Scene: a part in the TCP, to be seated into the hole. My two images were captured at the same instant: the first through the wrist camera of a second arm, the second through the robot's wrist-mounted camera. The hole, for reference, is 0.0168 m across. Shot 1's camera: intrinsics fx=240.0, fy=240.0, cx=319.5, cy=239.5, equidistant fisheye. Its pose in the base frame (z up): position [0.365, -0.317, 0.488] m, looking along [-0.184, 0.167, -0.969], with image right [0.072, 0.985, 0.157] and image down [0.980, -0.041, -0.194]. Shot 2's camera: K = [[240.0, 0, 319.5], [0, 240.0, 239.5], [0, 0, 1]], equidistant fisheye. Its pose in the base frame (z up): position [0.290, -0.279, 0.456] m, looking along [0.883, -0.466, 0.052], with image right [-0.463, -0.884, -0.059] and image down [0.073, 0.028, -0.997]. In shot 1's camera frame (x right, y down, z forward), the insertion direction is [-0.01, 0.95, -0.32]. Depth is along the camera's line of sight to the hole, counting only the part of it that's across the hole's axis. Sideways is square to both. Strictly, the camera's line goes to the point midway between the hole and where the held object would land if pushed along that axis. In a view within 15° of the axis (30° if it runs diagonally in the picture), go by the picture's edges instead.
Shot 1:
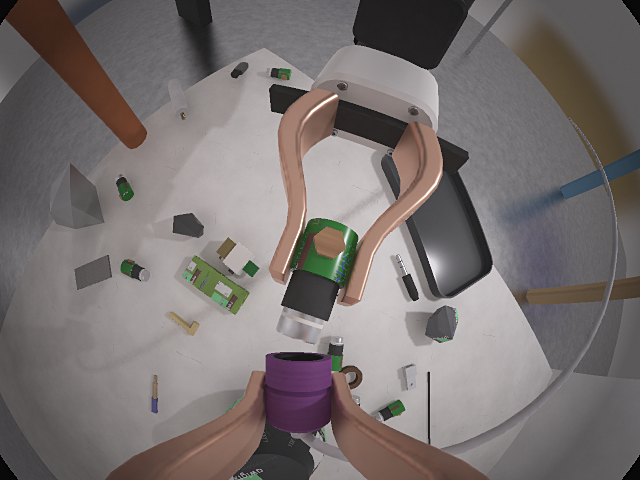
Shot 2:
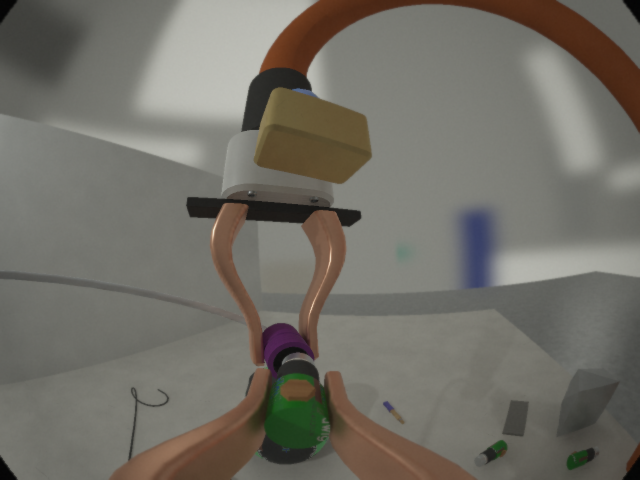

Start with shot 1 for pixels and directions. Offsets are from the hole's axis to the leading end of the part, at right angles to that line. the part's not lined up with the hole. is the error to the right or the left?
to the left

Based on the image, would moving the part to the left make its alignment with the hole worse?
Yes

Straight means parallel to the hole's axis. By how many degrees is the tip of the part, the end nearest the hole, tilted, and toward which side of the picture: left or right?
18.0° to the left

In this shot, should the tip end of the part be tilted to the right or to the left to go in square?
It should be tilted to the right.

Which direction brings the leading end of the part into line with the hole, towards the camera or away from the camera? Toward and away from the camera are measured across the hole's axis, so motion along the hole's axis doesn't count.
Away

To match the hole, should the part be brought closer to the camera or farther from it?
Farther
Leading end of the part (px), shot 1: [295, 337]
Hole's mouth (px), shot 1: [298, 356]
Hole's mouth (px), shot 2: [291, 362]
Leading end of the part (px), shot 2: [298, 365]
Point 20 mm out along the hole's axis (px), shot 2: [305, 386]
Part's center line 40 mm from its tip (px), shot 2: [297, 429]
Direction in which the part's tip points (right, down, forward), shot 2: [-0.07, -0.03, 1.00]
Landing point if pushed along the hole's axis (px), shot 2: [293, 358]
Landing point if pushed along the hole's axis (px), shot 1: [295, 357]

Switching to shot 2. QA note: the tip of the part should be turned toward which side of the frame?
Left

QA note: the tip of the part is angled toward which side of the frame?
Right
